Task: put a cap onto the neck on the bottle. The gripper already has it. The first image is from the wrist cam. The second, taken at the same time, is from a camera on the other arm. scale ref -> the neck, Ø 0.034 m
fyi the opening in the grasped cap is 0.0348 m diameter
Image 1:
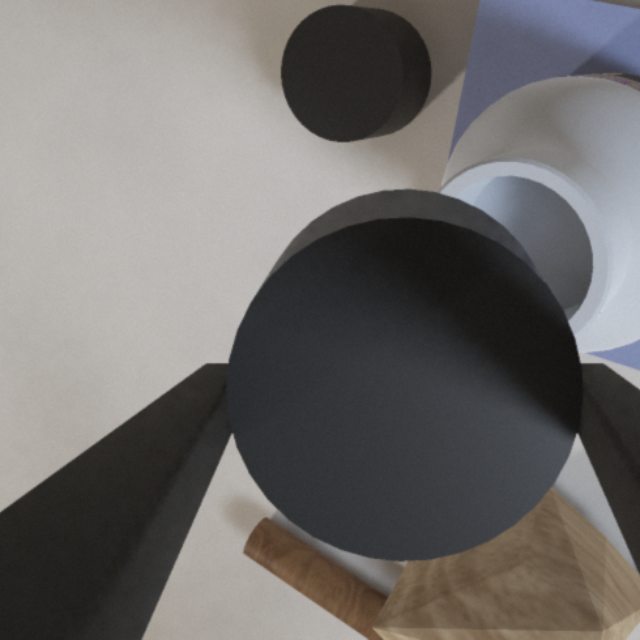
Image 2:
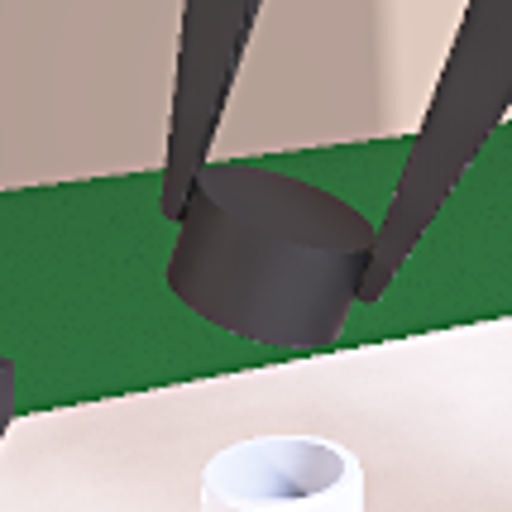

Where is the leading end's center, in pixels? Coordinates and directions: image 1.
(404, 333)
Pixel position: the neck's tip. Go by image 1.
(510, 258)
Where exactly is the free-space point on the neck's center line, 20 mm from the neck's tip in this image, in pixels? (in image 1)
(471, 285)
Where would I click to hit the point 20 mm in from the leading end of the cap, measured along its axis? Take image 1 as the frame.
(404, 388)
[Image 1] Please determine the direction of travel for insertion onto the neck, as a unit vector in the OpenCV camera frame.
[0.39, -0.11, 0.91]
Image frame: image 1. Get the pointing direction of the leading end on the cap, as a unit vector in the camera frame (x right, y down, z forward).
[0.00, -0.12, 0.99]
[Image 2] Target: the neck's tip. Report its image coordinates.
(280, 468)
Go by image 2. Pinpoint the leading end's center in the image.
(253, 298)
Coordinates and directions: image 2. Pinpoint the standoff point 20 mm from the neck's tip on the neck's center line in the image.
(274, 379)
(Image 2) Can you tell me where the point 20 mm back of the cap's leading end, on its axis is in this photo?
(285, 212)
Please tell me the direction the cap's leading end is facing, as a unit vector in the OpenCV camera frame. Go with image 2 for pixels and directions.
[-0.33, 0.91, 0.24]
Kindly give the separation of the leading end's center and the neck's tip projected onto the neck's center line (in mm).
38.6 mm
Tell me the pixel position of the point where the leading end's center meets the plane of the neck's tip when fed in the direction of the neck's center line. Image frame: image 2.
(264, 473)
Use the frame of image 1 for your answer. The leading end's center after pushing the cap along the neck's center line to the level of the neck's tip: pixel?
(494, 271)
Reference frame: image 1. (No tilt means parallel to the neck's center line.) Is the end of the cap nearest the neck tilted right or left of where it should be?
left
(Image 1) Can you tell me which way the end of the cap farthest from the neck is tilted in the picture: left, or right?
Right
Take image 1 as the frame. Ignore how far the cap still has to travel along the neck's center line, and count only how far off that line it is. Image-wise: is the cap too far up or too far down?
Too far down
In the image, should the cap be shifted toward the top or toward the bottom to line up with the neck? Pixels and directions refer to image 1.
Toward the top
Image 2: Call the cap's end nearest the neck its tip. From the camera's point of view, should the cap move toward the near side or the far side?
Toward the far side.
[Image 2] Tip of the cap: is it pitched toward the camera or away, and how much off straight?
Away, 6°
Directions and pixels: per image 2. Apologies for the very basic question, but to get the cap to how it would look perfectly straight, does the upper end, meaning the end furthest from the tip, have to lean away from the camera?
Yes
